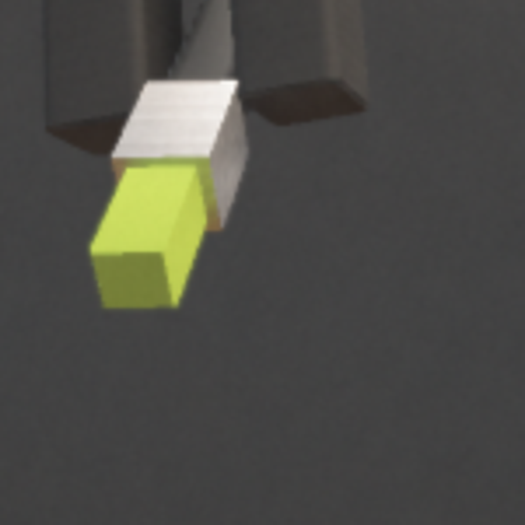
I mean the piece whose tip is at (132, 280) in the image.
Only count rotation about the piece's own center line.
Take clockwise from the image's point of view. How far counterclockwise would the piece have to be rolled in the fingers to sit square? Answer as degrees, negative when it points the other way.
10.1
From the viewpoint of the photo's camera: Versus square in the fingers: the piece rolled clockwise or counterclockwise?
clockwise
